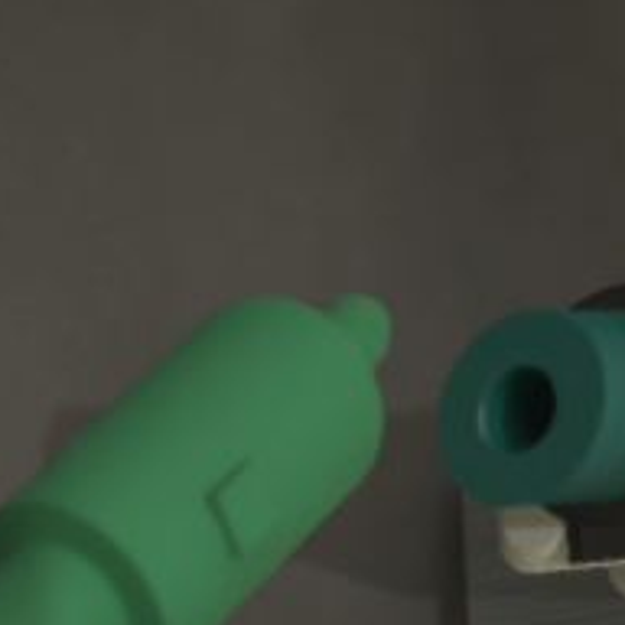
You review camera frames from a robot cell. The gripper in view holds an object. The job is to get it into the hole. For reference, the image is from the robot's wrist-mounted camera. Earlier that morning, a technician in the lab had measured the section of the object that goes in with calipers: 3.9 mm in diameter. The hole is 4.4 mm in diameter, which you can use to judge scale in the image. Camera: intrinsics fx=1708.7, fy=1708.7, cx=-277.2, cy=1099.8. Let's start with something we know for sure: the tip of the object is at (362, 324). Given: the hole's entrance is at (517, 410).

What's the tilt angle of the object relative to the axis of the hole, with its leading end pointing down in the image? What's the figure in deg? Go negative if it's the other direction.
-28
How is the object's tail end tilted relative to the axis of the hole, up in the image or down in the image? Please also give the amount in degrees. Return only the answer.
Down, 28°
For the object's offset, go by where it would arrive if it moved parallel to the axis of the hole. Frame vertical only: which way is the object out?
Toward the top
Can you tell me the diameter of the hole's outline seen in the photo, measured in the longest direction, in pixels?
89 px
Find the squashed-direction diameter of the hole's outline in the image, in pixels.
69 px
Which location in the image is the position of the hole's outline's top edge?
(524, 366)
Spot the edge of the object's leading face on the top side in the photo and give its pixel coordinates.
(358, 295)
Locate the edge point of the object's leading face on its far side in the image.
(335, 327)
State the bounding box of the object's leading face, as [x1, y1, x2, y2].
[334, 295, 390, 353]
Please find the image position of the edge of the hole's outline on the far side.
(481, 409)
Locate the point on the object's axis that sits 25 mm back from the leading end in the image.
(67, 608)
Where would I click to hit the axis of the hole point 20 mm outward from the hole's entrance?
(269, 416)
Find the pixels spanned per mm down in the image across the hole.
19.9
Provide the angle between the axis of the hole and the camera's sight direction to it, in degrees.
34°
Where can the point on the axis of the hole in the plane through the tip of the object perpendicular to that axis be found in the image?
(354, 414)
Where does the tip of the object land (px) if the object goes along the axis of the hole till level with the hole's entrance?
(527, 327)
